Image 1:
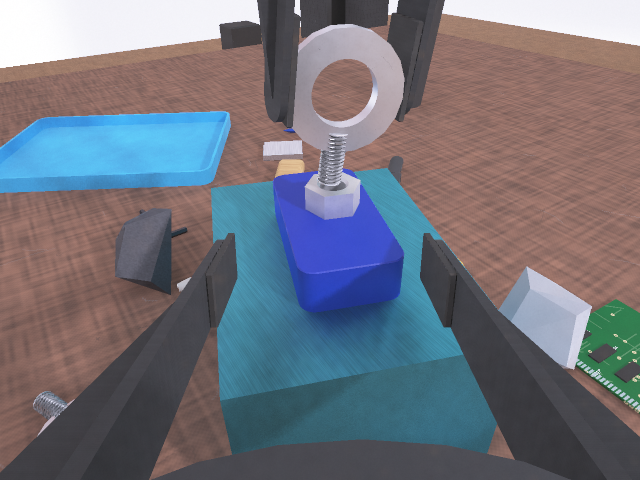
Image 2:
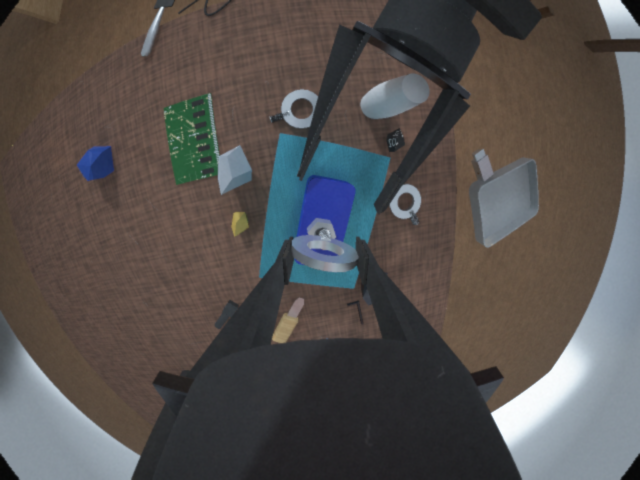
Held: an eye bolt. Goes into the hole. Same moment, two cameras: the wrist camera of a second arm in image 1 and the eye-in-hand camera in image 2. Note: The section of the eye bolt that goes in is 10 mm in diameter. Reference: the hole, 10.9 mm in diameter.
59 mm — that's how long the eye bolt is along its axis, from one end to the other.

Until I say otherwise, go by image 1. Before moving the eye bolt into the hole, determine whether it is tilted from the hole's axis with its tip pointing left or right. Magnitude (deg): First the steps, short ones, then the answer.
Tip at (328, 181)
50 mm back along its center line: (349, 53)
If it were straight, that would be at (327, 52)
The difference has a component of 21.9 px right
At about 2.87 px/mm, that's 21.9 / 2.87 = 7.6 mm
Its rear end leans asin(7.6 / 50) = 9° that way, so its tip points left
=> Left, 9 deg
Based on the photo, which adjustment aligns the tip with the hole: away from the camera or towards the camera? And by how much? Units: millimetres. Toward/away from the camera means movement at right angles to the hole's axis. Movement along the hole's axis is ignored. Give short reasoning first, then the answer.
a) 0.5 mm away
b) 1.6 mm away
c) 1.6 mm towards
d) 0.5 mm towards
Image 1: tip at (328, 181), hole at (332, 183)
Image 2: tip at (325, 234), hole at (322, 234)
Let g be the gap along the axis, d the offset away from image 1's camera, and s the offset to the right in image 1
s ≈ -1.8 mm
In image 1 it looks 0.9 mm out along the axis: 0.89 g + 0.46 d = 0.9
In image 2 it looks 2.4 mm across the axis (right is positive): -0.68 d - 0.74 s = 2.4
Solving: g = 1.8 mm, d = -1.6 mm
=> b
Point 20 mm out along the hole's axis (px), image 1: (332, 137)
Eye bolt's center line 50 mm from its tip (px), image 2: (324, 260)
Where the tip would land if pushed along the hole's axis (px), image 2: (324, 234)
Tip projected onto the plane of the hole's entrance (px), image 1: (328, 185)
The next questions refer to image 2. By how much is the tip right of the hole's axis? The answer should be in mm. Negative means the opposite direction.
2.4
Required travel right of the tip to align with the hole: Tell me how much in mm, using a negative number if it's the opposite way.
-2.4
